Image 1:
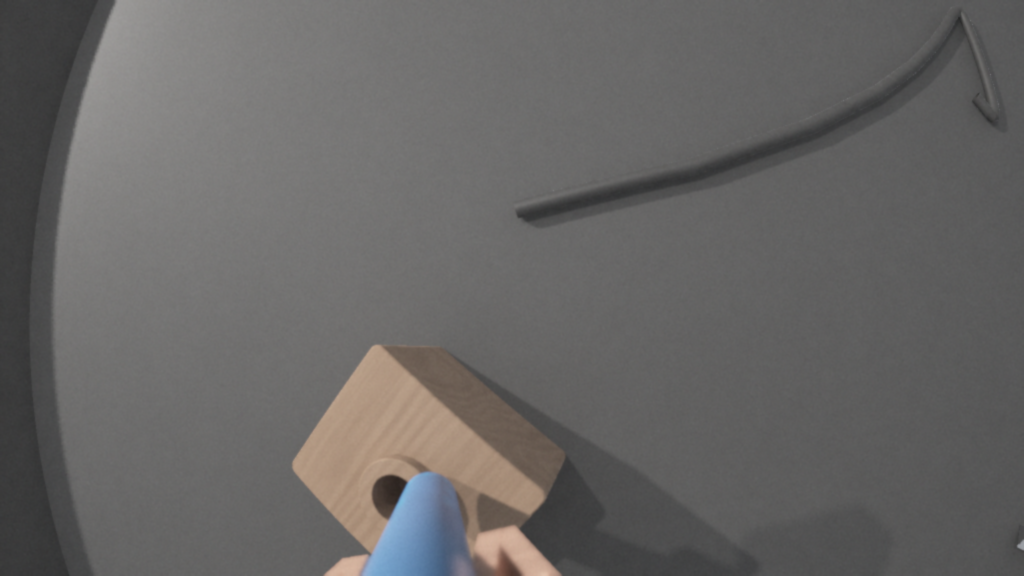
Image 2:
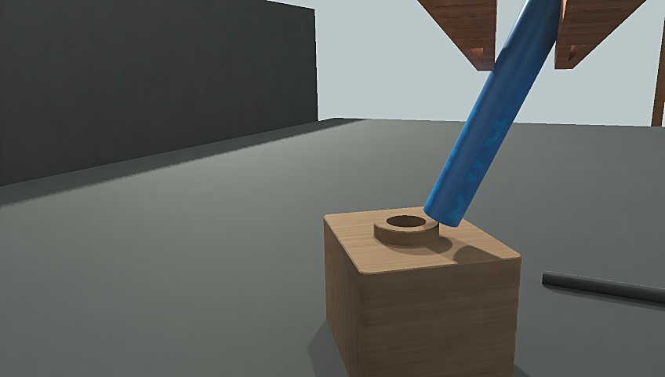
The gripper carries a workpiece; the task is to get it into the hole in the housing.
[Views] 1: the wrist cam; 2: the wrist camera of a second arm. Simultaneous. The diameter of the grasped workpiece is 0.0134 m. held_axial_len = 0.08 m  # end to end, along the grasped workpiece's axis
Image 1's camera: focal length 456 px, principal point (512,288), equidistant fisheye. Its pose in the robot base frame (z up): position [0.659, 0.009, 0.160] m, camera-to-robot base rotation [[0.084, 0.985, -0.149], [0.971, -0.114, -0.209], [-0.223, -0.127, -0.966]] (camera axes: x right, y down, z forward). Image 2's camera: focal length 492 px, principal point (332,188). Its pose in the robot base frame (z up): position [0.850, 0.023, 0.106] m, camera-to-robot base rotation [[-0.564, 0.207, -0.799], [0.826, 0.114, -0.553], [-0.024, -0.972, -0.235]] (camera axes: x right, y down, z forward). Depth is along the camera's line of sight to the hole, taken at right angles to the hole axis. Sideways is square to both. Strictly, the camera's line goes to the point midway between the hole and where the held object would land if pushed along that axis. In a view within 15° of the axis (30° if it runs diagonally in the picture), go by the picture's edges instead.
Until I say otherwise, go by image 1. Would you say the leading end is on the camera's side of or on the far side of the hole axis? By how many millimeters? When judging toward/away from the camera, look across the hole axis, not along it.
Camera's side, 11.4 mm
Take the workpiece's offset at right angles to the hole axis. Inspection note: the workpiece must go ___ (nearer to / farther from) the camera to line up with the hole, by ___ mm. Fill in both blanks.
Farther from, 11.4 mm
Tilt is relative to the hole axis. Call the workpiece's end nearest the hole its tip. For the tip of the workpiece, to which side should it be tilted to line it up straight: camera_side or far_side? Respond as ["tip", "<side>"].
["tip", "camera_side"]
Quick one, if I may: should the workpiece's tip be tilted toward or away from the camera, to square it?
Toward
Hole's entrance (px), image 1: (394,499)
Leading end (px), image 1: (430,497)
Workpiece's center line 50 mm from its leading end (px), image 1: (424,551)
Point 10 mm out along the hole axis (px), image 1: (376,510)
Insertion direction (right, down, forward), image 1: [0.22, 0.13, 0.97]
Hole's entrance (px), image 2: (406,221)
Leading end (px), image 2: (440,216)
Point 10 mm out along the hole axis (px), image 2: (406,194)
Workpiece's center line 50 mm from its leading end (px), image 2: (509,81)
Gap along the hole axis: 2.8 mm
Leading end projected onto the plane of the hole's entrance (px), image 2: (440,224)
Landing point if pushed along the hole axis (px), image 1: (434,494)
